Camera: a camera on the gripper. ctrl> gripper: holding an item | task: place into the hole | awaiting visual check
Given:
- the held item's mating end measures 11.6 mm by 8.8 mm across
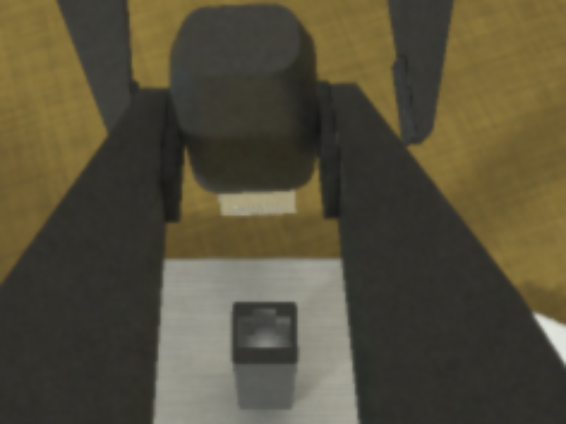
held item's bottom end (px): (258, 196)
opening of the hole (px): (264, 332)
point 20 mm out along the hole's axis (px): (264, 307)
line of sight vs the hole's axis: 15.0°
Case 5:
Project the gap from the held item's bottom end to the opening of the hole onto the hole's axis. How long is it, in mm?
Can't tell exactly when looking along the axis: roughly 67 to 90 mm. A look from the side would help.
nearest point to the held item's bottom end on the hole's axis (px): (263, 206)
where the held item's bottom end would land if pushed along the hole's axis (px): (261, 324)
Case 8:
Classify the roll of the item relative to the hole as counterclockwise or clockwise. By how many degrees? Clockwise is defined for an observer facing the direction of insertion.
1.1° counterclockwise
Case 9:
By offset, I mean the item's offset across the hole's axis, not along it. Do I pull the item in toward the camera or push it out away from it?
Pull it in toward the camera, 1.9 mm.
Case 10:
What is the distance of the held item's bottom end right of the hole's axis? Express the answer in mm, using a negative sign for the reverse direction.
-0.7
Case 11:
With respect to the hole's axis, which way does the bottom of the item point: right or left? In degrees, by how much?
2.2° right
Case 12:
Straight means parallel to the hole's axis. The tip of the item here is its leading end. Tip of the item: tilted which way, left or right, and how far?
2.2° to the right
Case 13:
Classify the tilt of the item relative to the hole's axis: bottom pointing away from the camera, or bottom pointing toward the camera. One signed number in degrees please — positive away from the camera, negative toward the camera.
0.1
